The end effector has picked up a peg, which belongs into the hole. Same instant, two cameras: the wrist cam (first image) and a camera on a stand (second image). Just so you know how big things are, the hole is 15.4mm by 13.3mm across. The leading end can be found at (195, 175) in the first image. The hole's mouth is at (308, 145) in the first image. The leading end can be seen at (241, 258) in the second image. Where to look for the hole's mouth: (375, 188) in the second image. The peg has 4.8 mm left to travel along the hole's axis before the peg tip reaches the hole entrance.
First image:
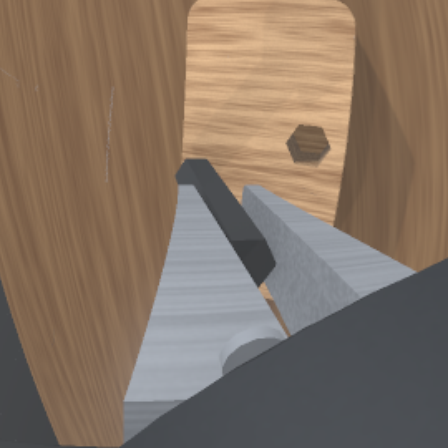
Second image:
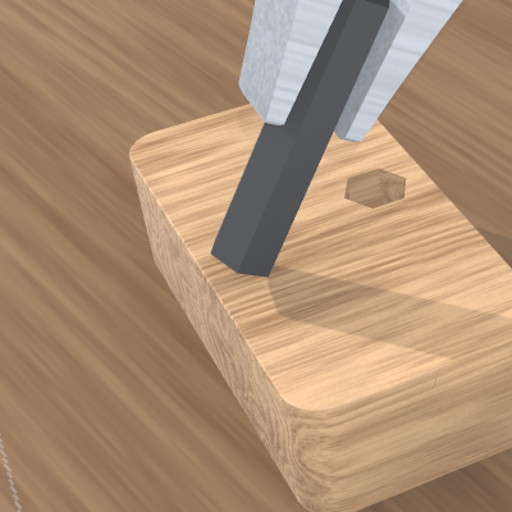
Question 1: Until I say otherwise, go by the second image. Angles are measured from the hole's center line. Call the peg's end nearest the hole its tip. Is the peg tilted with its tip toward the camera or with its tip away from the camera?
It's tilted 9° with its tip toward the camera.
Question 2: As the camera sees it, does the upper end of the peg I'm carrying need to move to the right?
No
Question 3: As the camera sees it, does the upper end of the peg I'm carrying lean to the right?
Yes
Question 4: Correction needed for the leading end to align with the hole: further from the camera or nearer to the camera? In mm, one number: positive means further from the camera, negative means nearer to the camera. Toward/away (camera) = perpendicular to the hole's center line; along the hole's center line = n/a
25.8
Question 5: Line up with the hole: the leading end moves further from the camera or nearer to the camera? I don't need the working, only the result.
Further
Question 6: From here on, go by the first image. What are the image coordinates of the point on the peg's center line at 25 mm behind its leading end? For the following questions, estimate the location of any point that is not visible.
(210, 202)
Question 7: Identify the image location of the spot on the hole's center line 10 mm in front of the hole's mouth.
(305, 151)
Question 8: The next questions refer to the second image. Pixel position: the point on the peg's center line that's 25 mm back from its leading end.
(286, 154)
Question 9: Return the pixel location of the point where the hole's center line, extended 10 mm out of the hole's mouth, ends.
(372, 150)
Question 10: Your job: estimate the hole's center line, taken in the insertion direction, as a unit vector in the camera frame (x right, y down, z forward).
[0.02, 0.72, 0.70]
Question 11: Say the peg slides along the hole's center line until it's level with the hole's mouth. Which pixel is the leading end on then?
(244, 275)
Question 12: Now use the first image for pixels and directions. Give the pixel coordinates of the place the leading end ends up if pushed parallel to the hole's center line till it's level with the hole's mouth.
(199, 172)
